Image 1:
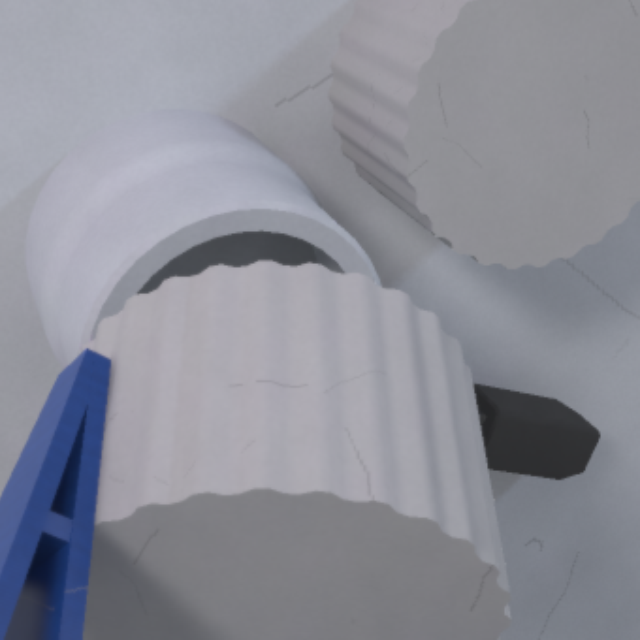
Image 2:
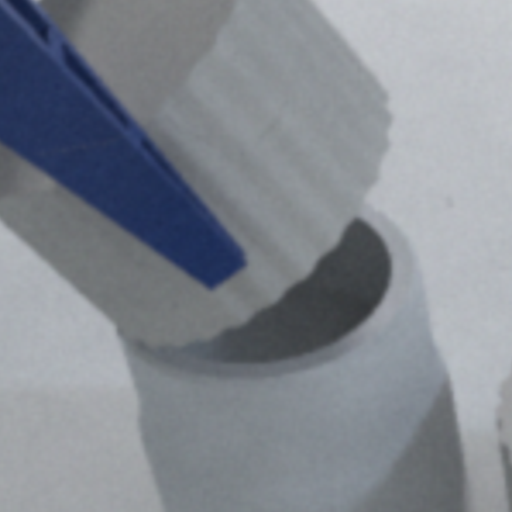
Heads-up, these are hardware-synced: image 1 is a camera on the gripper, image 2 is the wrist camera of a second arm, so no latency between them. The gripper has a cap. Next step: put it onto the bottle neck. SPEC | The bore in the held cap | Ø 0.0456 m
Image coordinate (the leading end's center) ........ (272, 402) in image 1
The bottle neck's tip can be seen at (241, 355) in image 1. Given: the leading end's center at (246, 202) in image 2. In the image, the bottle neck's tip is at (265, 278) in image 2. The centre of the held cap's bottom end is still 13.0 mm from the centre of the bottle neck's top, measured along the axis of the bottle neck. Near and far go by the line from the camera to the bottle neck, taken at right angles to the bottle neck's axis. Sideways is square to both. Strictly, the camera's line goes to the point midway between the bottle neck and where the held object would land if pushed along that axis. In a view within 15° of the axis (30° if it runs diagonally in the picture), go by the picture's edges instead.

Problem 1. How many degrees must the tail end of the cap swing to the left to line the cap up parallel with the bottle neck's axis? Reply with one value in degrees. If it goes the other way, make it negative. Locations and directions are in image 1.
-26

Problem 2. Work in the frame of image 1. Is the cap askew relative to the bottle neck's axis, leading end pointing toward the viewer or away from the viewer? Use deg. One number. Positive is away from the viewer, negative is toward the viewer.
-10

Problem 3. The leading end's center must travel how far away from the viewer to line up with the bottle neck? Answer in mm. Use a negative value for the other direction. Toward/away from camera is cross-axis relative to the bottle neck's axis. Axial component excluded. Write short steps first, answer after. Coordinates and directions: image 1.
Image 1: leading end at (272, 402), bottle neck at (241, 355)
Image 2: leading end at (246, 202), bottle neck at (265, 278)
Let g be the gap along the axis, d the offset away from image 1's camera, and s the offset to the right in image 1
s ≈ 0.0 mm
In image 1 it looks 7.1 mm out along the axis: 0.55 g + 0.83 d = 7.1
In image 2 it looks 10.4 mm out along the axis: 0.79 g - 0.55 d - 0.27 s = 10.4
Solving: g = 13.1 mm, d = -0.1 mm
So: 0.1

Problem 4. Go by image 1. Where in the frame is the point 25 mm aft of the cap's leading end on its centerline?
(271, 587)

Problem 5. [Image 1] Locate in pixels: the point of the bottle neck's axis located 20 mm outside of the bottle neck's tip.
(292, 432)

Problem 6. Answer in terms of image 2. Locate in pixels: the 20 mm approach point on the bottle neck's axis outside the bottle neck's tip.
(236, 160)

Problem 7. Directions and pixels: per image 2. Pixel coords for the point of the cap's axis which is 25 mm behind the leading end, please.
(121, 71)

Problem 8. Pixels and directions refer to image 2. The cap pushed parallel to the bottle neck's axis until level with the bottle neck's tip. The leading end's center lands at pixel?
(265, 277)

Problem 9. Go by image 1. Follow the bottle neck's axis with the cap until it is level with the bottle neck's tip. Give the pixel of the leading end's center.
(240, 354)

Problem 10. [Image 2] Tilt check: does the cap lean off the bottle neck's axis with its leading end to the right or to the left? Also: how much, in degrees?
Right, 28 degrees

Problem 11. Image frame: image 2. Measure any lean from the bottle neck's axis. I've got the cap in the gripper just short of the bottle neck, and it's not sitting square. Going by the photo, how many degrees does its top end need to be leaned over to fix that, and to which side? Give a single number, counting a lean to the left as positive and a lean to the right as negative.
-28°
